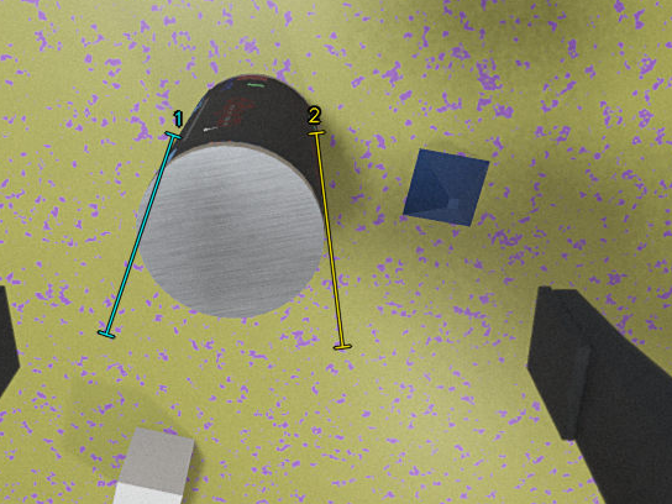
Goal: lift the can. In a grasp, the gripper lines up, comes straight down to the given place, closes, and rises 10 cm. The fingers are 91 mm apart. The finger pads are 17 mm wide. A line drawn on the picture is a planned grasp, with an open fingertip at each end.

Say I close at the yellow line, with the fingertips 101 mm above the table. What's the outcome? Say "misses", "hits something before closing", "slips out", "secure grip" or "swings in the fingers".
slips out
